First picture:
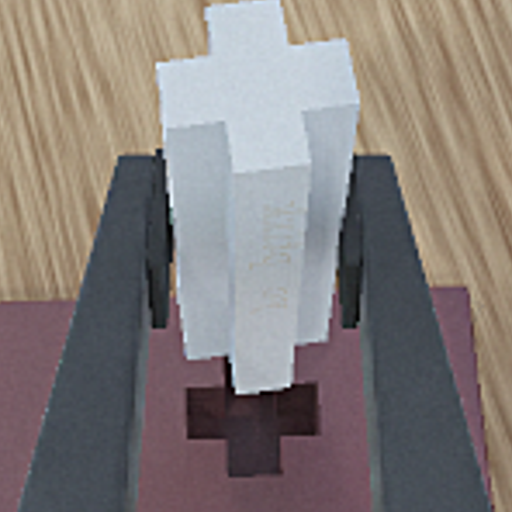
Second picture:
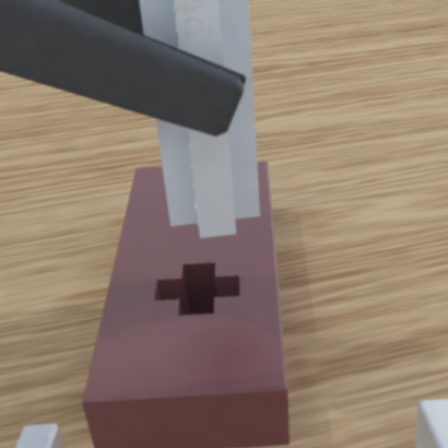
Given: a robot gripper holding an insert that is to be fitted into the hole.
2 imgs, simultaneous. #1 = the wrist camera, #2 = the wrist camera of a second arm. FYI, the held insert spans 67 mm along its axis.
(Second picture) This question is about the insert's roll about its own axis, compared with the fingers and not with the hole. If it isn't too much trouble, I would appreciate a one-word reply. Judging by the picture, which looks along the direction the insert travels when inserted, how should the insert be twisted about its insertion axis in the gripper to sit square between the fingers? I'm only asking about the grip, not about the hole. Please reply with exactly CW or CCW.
CW
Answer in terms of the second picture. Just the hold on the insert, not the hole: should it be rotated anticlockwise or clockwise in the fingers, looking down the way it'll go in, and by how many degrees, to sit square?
Clockwise, 9°
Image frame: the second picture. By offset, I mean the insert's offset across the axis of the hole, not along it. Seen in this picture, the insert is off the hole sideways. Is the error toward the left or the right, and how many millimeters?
Toward the right, 5.6 mm
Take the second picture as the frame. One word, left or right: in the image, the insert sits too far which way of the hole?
right
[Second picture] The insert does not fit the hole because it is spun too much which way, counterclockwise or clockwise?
counterclockwise
